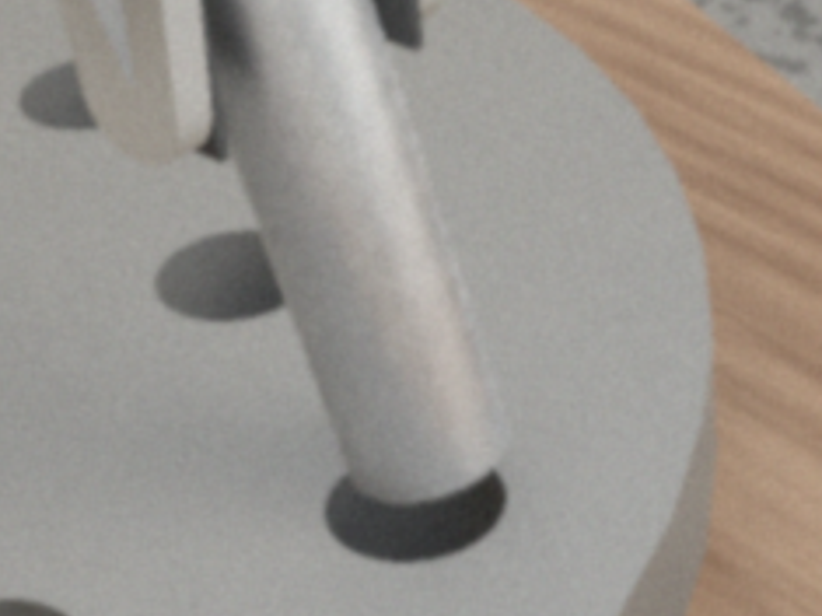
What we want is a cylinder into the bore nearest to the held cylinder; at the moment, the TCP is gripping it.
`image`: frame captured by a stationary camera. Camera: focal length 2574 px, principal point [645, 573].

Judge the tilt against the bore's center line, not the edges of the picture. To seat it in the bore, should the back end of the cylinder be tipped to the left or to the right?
right
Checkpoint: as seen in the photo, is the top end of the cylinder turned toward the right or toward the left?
left
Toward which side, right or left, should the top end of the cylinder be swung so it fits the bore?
right
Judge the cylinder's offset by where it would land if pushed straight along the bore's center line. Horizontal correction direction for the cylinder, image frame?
left
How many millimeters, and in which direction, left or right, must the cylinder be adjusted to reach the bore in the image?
2 mm, left
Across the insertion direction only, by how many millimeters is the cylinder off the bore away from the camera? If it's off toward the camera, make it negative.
+4 mm
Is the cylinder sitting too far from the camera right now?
Yes
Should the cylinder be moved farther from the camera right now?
No
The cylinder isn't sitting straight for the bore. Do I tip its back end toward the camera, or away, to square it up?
Toward
